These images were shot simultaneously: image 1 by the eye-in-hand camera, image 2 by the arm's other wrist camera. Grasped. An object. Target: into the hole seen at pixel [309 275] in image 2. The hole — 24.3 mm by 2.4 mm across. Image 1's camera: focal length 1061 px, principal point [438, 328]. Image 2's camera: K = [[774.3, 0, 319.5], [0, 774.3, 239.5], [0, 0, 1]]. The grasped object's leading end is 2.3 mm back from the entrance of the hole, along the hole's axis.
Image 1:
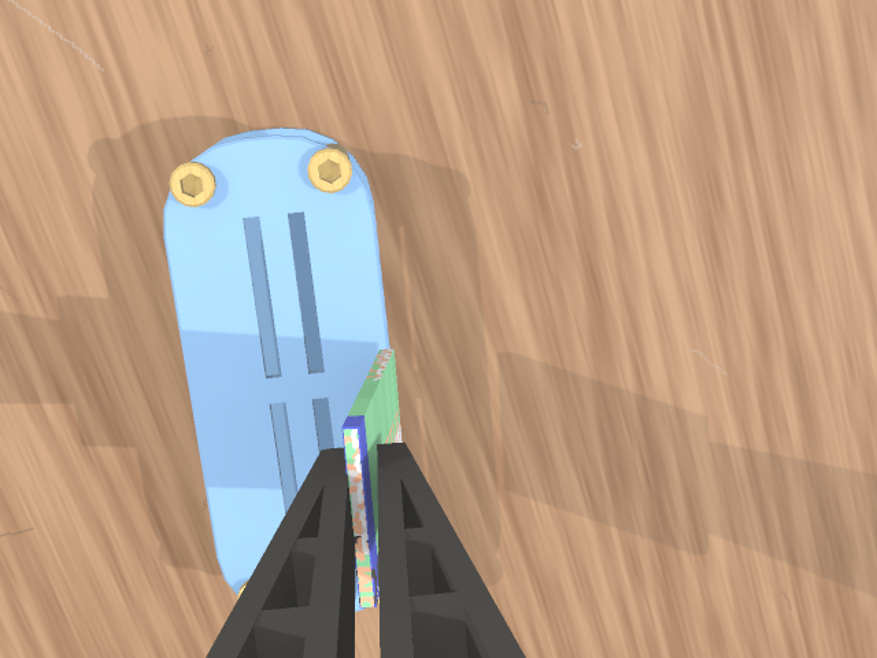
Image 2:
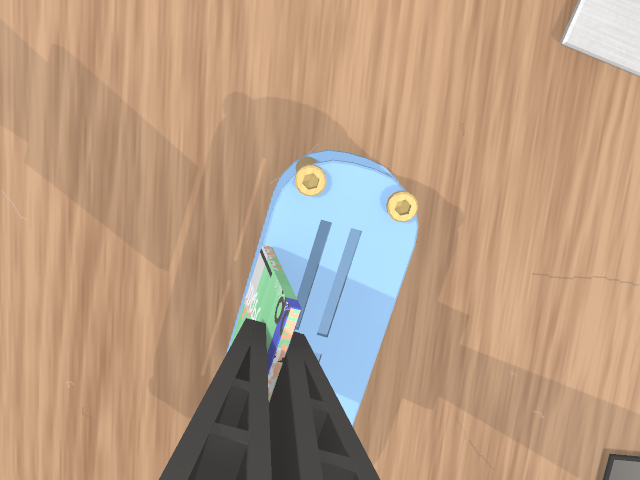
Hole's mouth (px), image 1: [329, 472]
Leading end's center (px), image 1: [393, 425]
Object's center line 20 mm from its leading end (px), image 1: [374, 479]
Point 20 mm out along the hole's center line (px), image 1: [324, 531]
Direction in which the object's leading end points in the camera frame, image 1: [0.09, -0.27, 0.96]
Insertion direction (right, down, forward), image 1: [-0.06, -0.26, 0.96]
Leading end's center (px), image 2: [249, 299]
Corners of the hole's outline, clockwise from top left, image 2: [320, 219], [332, 222], [298, 330], [287, 327]
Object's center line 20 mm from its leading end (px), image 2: [263, 341]
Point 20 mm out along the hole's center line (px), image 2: [315, 310]
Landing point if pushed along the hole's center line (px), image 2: [250, 295]
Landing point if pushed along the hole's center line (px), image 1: [393, 419]
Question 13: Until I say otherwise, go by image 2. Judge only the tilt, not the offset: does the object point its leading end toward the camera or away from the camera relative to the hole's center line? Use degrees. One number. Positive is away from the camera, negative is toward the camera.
-3
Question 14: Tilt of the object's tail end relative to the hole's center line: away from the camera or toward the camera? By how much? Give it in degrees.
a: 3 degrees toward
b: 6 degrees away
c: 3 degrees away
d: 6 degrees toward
c
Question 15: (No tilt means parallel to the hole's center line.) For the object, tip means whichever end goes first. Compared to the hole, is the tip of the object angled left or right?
Left.
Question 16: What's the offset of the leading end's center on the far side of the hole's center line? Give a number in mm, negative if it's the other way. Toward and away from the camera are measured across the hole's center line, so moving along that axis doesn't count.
3.7
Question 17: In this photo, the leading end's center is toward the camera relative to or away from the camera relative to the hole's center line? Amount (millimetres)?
3.7 mm away
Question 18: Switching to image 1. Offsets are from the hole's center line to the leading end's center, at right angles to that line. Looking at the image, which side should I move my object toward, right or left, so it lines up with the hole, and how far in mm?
Left, 9.6 mm
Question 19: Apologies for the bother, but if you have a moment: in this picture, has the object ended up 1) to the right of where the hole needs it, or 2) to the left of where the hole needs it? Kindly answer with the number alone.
1
